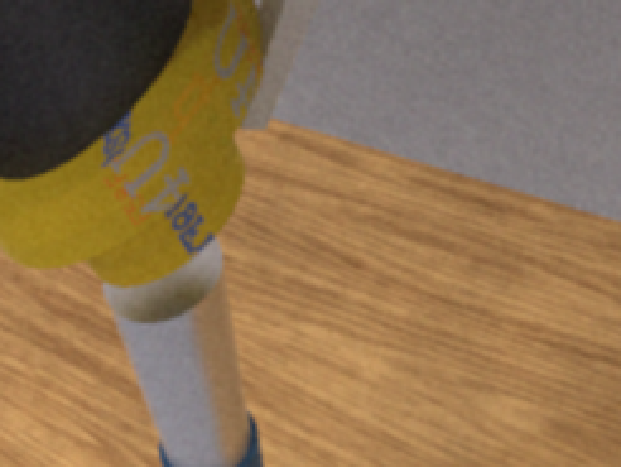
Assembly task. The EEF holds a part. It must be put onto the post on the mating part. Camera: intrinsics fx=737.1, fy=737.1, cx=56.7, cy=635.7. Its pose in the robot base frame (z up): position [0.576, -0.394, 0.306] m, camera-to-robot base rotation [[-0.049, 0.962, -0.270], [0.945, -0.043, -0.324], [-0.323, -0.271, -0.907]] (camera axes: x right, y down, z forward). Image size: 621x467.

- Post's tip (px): (161, 271)
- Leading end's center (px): (164, 214)
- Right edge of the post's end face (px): (220, 248)
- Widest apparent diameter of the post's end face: 126 px
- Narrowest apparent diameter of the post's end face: 93 px
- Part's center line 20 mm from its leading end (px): (100, 108)
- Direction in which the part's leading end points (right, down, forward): [0.57, 0.33, 0.75]
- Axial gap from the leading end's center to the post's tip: 15.7 mm
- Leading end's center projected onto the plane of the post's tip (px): (180, 281)
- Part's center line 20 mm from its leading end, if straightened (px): (136, 101)

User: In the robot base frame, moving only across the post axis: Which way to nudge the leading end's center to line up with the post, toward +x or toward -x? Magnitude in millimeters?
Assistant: 3.3 mm -x

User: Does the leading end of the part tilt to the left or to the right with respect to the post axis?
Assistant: Right

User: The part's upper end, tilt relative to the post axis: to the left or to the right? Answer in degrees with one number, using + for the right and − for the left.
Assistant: -15

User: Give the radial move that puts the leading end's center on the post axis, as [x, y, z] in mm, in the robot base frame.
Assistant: [-3.3, -3.6, 0.0]

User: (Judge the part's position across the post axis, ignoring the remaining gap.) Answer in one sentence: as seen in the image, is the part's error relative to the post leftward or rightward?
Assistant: Its error is rightward.

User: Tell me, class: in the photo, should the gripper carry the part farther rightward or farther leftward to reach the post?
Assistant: It should carry it farther leftward.

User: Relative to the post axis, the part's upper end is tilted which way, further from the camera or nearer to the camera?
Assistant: Further

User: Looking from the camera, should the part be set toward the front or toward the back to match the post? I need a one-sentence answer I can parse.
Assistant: It should be set toward the back.

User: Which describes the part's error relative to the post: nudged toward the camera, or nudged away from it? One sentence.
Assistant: It's nudged toward the camera.

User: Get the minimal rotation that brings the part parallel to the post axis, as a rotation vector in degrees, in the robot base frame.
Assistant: [-16, 5, 0]
